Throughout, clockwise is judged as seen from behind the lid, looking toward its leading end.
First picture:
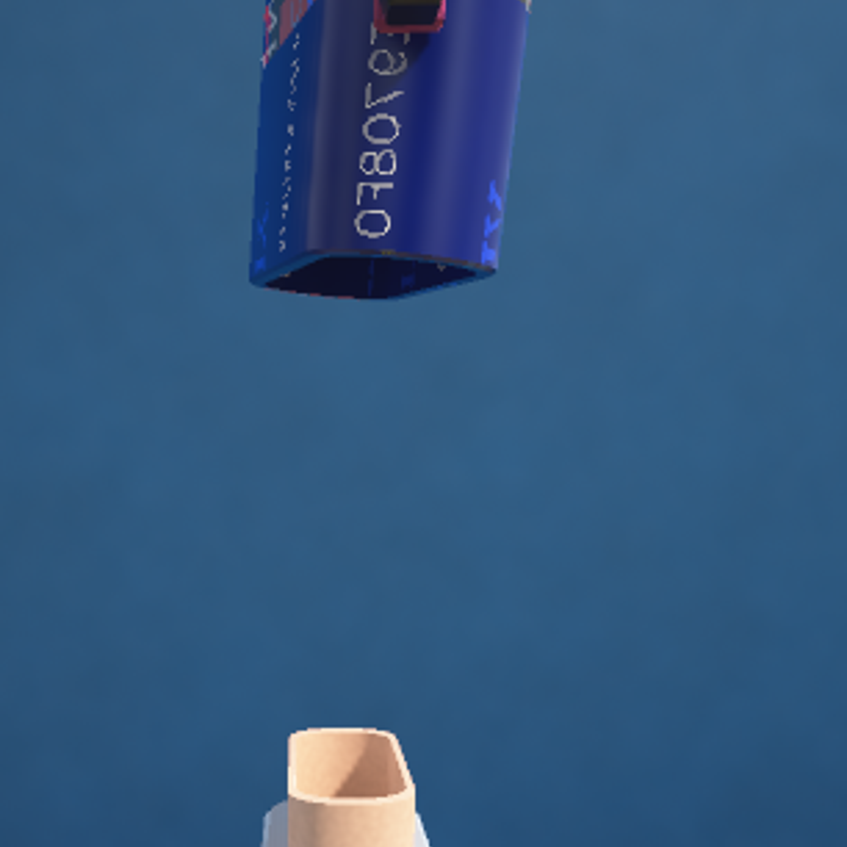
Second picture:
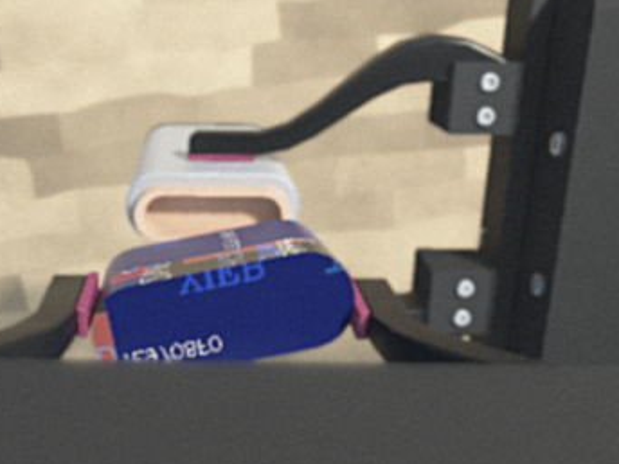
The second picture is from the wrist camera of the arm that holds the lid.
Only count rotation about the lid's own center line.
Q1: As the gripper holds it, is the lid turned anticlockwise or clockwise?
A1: anticlockwise
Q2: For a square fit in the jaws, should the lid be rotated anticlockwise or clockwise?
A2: clockwise
